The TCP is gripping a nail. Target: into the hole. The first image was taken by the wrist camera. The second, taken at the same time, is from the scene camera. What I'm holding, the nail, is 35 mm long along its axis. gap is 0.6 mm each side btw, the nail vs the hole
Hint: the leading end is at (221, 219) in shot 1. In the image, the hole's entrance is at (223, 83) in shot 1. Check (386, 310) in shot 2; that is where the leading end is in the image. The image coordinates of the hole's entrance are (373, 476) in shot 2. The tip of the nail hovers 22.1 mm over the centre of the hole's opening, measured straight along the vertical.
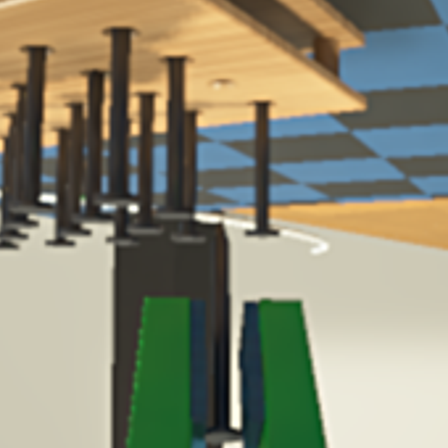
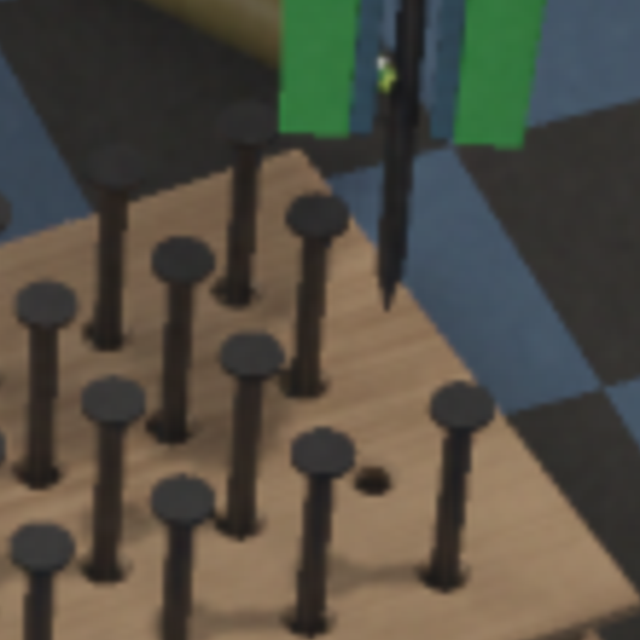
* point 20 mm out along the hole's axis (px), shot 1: (222, 206)
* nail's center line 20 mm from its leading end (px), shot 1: (222, 339)
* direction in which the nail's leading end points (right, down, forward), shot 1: [0.01, -0.90, 0.43]
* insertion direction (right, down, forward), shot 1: [0.01, -1.00, 0.08]
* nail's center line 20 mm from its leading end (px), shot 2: (403, 116)
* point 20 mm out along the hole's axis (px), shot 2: (387, 331)
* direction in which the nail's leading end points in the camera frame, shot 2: [0.01, 0.88, 0.48]
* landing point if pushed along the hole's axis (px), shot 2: (371, 471)
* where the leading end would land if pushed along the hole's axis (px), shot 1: (221, 82)
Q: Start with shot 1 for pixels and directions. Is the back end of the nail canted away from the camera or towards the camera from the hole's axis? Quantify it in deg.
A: 21° towards
